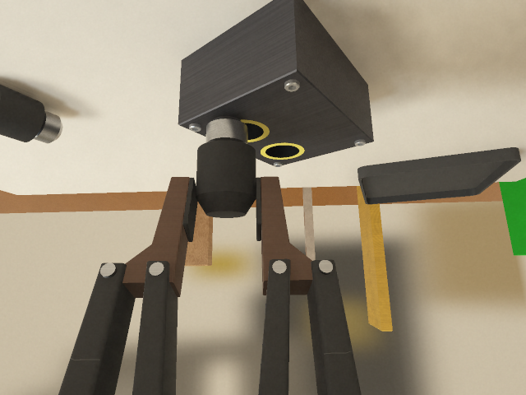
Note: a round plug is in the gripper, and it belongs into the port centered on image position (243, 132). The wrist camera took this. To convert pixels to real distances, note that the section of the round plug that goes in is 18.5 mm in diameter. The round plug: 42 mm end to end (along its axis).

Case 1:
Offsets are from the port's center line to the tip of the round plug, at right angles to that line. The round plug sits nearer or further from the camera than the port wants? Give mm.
Nearer, 9.3 mm.
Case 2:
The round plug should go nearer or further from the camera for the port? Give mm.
Further, 9.3 mm.
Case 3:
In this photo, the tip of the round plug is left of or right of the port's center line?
Left
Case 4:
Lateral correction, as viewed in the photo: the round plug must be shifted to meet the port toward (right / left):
Right
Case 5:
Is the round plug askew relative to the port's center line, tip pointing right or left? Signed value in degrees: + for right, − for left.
0
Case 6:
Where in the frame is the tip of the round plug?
(227, 122)
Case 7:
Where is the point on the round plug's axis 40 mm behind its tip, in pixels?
(226, 210)
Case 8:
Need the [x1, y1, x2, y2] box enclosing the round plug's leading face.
[212, 115, 241, 129]
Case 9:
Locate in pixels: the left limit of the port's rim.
(223, 131)
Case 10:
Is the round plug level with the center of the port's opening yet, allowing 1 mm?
Yes
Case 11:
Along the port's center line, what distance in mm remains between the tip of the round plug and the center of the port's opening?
0.2 mm
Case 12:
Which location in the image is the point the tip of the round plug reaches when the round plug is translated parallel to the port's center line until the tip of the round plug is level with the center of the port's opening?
(227, 122)
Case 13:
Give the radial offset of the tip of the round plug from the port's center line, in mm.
12.1 mm
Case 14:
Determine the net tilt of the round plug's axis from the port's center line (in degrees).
0 degrees
